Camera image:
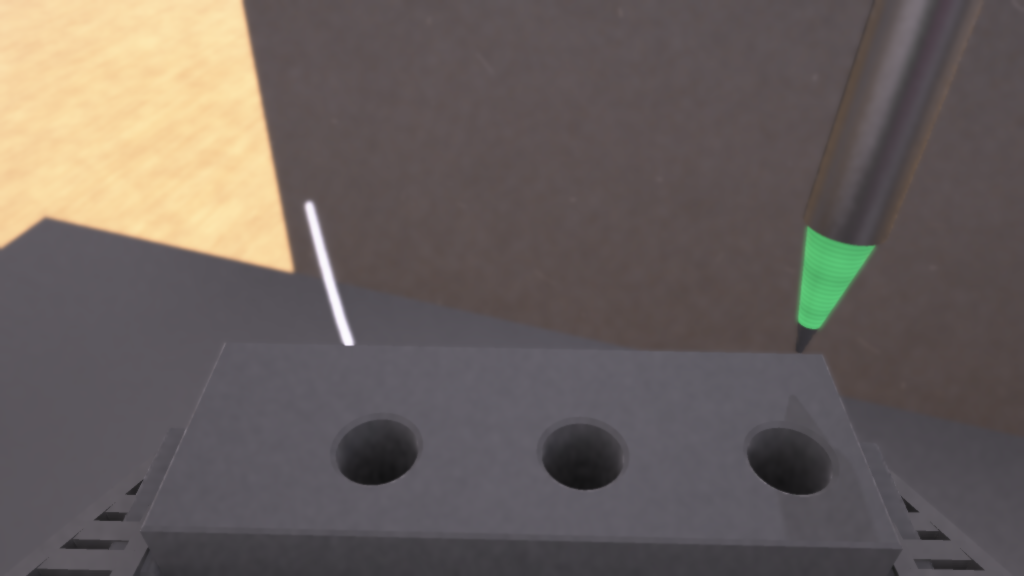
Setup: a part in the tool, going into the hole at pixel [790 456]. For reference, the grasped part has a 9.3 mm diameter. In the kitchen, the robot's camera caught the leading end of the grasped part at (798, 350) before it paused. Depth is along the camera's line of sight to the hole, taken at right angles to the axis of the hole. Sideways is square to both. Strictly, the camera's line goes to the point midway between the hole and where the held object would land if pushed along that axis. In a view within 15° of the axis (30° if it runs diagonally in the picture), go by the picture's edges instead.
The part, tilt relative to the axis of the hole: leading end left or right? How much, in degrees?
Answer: 1 degree left

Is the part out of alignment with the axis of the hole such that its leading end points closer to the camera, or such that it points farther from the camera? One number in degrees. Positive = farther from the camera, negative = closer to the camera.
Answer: -7

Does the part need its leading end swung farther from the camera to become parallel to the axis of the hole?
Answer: Yes

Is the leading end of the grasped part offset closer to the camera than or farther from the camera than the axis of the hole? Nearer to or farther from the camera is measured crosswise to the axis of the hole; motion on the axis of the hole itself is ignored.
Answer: Farther
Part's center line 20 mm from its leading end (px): (850, 210)
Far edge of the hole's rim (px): (800, 428)
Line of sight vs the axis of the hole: 42 degrees
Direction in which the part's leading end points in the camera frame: [-0.07, 0.83, 0.56]

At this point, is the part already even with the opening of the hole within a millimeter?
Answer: No
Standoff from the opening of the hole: 4.9 mm
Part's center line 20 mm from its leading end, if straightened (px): (844, 219)
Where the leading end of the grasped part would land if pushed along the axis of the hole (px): (789, 377)
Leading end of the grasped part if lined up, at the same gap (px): (801, 429)
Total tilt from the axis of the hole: 7 degrees
